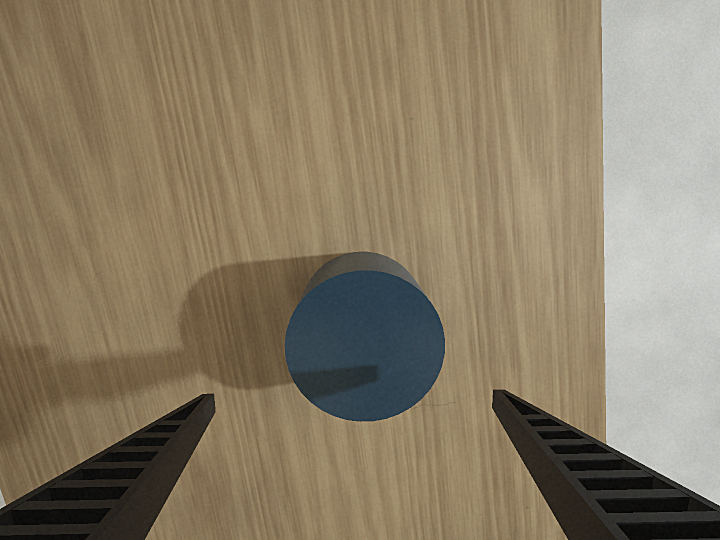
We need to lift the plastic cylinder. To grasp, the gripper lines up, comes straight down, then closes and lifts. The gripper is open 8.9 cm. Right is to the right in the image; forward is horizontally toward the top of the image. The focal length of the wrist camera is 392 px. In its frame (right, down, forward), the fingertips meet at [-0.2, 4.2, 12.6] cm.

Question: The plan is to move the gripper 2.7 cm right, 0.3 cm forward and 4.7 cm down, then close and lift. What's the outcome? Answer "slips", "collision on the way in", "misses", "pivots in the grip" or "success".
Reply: collision on the way in
